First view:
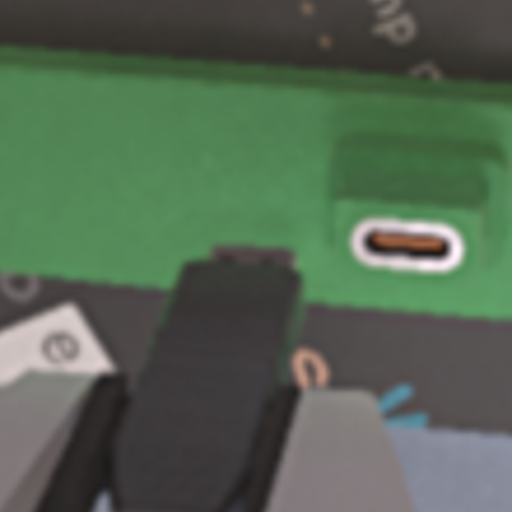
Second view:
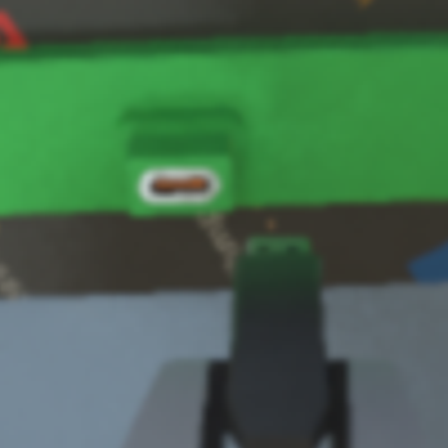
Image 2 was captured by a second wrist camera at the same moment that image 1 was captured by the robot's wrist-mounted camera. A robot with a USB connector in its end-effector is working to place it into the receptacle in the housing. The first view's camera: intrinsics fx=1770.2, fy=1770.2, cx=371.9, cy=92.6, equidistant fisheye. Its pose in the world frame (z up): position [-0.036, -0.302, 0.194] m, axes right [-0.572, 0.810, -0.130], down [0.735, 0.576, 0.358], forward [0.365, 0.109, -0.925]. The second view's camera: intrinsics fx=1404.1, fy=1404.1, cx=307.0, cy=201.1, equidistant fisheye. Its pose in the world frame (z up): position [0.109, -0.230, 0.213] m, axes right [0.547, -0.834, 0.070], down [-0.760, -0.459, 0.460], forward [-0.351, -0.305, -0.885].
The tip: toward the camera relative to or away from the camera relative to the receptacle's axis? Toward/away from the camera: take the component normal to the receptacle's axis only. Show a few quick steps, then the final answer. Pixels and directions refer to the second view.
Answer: The second view: tip at (277, 245), receptacle at (179, 185)
The first view: tip at (253, 256), receptacle at (407, 245)
Let g be the gap along the axis, d the offset away from the second view's camera, and s the offset to the right in the second view
s ≈ 12.7 mm
In the second view it looks 7.4 mm out along the axis: 0.45 g + 0.89 d - 0.07 s = 7.4
In the first view it looks 4.5 mm out along the axis: 0.45 g - 0.88 d + 0.17 s = 4.5
Solving: g = 11.8 mm, d = 3.4 mm
Final answer: Away
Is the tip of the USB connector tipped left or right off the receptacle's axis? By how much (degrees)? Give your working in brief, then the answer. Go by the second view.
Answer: Tip at (277, 245)
30 mm back along its center line: (277, 376)
If it were straight, that would be at (291, 375)
The difference has a component of 14.0 px left
At about 8.95 px/mm, that's 14.0 / 8.95 = 1.6 mm
Its tail end leans asin(1.6 / 30) = 3° that way, so its tip points right
Final answer: Right, 3°
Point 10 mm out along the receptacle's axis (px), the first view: (394, 293)
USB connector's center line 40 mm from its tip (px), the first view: (175, 507)
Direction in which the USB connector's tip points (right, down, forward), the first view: [0.08, -0.36, 0.93]
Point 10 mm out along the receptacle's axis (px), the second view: (178, 220)
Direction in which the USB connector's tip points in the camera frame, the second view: [-0.02, -0.46, 0.89]
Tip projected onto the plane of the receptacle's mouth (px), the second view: (273, 203)
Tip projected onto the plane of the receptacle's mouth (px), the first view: (276, 203)
